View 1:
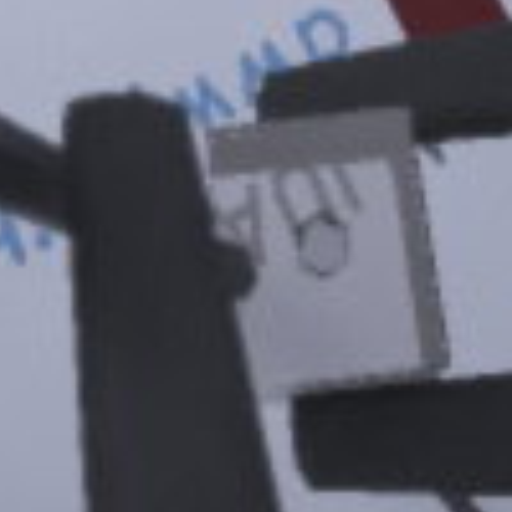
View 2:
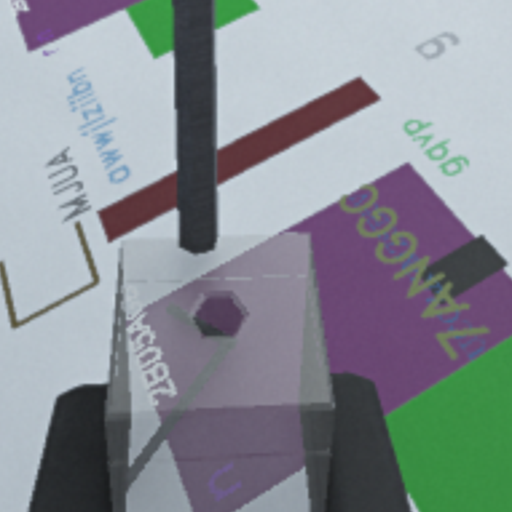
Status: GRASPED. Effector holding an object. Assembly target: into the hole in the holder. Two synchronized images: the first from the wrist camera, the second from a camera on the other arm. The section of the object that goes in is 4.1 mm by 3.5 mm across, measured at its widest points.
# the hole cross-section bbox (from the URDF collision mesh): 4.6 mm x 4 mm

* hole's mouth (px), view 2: (218, 314)
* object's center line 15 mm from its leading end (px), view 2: (196, 106)
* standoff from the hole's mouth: 0.5 mm
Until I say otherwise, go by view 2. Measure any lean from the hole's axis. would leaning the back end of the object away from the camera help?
no
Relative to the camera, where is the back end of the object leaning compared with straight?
Away from the camera
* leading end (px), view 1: (235, 275)
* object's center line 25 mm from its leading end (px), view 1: (171, 244)
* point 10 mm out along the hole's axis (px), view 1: (327, 224)
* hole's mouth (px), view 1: (323, 241)
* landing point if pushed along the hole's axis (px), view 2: (198, 246)
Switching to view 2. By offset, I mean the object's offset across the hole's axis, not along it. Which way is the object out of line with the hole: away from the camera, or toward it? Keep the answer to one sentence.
It is out of line away from the camera.
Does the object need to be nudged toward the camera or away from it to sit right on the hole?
Toward it
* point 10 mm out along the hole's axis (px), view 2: (218, 235)
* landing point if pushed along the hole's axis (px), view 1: (235, 275)
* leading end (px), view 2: (198, 242)
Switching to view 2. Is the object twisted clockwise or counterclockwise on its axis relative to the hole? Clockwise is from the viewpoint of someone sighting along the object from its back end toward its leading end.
counterclockwise
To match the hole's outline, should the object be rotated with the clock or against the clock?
with
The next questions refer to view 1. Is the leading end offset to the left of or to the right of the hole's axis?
left
